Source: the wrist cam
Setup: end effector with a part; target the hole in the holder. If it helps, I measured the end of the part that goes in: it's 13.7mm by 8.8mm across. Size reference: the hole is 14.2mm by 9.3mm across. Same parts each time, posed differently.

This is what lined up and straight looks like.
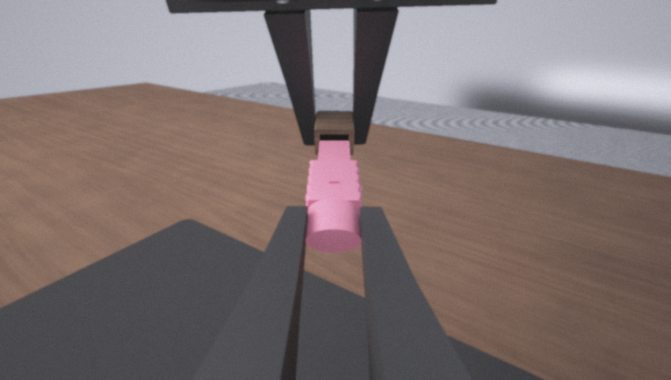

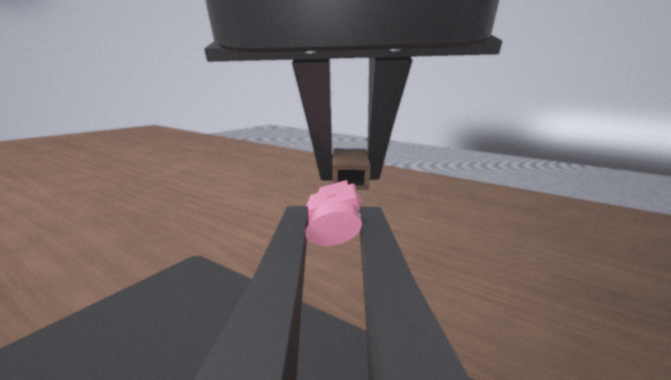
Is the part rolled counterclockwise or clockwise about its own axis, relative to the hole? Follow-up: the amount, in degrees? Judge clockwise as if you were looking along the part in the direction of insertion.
Counterclockwise, 16°

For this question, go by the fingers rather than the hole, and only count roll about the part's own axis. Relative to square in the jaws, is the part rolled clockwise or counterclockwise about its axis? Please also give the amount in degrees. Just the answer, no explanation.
Counterclockwise, 16°

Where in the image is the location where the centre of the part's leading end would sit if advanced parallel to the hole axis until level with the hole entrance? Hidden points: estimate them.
[335, 183]

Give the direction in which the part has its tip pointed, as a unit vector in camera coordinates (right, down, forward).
[0.02, -0.18, 0.98]
